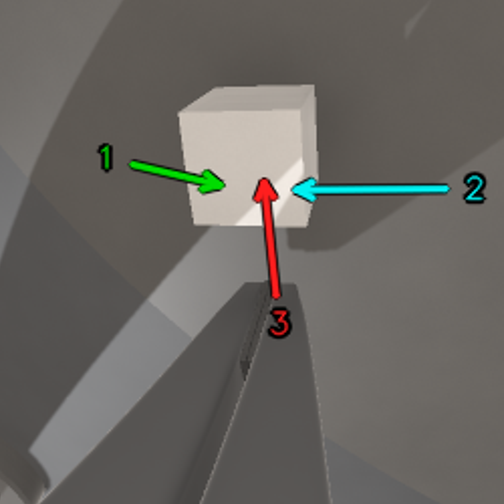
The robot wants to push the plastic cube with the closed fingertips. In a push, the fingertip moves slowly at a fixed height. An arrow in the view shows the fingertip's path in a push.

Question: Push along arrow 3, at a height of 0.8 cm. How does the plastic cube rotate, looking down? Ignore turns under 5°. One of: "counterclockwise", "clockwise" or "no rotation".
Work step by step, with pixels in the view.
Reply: The push goes from (276, 295) to (264, 182).
In the view, it goes mostly up.
The center of mass is at (256, 151). Projected to the push's height, it's at (260, 144).
The push's line passes through the center of mass.
Pushing up, through the center of mass, slides it with almost no turn.
Answer: no rotation
